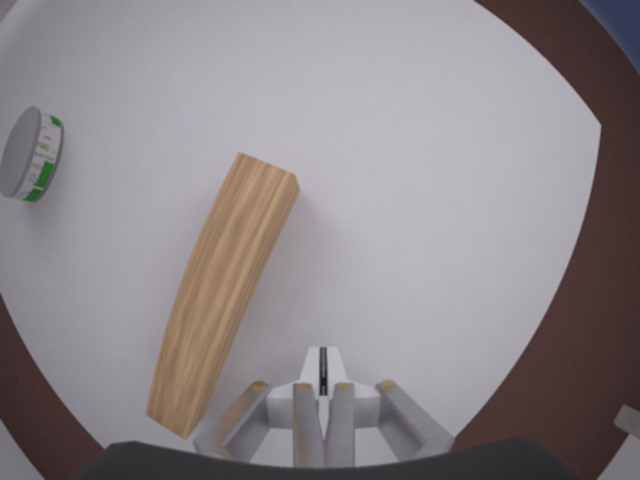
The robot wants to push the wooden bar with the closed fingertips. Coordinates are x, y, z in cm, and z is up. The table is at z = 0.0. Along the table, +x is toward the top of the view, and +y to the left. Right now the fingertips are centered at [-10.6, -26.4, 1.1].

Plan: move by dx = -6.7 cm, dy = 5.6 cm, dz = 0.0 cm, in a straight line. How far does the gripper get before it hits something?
All the way
